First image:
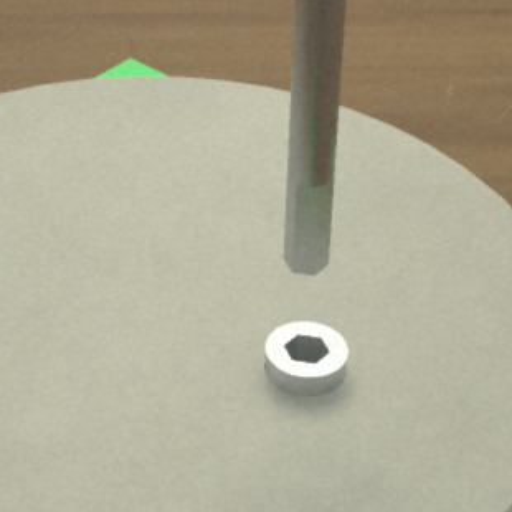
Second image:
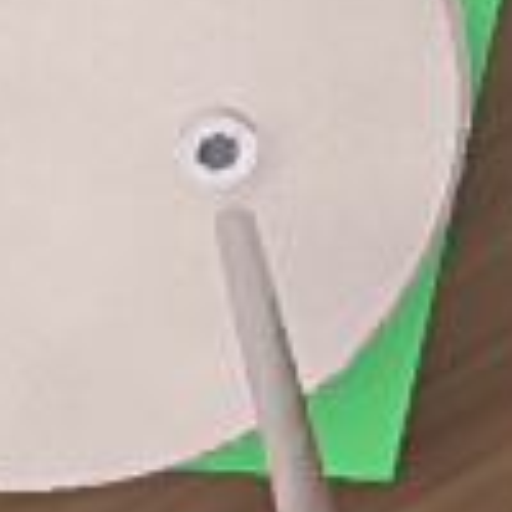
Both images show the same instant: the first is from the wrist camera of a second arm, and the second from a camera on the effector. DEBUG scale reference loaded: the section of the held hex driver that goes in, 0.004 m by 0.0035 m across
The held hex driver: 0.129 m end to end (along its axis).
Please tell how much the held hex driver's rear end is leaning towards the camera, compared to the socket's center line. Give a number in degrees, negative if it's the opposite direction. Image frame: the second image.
-1

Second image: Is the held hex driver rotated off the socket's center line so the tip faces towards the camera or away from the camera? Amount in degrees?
1° towards

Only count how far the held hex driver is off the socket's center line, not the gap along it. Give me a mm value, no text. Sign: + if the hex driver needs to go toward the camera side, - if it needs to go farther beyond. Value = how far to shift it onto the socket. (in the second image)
1.4

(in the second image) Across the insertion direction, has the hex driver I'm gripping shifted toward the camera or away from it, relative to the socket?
It has shifted away from the camera.

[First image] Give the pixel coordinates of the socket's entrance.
(306, 348)

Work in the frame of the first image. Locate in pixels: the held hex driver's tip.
(305, 263)

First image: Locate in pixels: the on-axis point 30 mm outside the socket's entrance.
(325, 75)

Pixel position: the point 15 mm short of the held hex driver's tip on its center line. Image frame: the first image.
(313, 124)

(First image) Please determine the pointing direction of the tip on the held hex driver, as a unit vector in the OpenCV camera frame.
[0.03, 0.81, 0.59]

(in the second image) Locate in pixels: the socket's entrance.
(217, 152)

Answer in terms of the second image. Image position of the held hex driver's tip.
(233, 222)

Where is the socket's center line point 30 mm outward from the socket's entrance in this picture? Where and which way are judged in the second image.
(261, 321)

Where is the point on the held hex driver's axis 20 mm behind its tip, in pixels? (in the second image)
(265, 347)

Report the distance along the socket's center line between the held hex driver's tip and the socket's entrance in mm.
11.2 mm

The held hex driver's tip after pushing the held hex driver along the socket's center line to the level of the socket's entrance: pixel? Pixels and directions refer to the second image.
(218, 165)

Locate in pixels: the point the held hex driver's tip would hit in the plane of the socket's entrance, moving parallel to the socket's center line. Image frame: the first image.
(299, 357)

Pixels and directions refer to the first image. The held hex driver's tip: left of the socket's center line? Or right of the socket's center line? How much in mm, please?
0.6 mm left

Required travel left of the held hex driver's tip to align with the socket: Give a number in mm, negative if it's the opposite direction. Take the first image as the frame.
-0.6

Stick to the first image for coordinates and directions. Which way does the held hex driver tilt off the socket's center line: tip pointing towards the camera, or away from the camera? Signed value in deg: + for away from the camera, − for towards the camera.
1
